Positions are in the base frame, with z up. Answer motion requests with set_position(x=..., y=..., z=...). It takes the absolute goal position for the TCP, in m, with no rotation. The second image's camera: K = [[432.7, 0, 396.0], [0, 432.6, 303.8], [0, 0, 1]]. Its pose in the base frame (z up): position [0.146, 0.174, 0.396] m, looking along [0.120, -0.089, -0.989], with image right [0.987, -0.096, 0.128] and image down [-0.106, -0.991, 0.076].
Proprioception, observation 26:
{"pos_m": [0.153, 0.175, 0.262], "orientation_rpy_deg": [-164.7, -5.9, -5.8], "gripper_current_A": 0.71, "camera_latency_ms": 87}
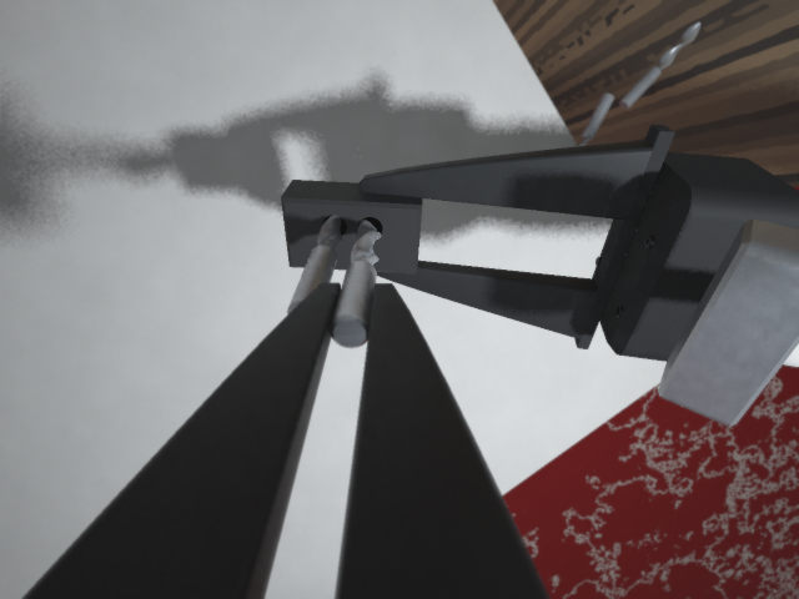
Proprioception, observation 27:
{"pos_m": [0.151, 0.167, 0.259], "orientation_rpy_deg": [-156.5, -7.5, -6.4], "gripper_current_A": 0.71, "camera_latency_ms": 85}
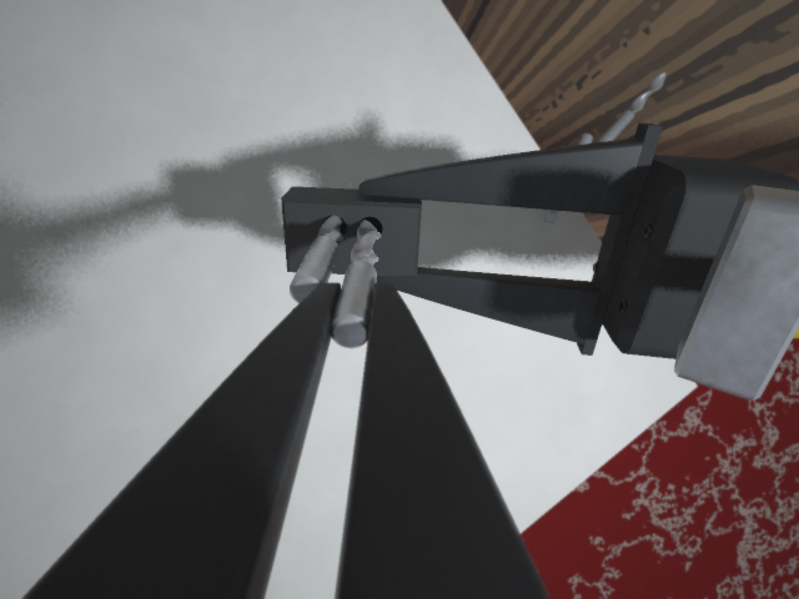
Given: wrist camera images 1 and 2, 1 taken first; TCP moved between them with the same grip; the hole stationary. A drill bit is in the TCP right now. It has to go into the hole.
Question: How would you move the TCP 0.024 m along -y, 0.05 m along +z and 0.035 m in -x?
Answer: set_position(x=0.116, y=0.143, z=0.309)
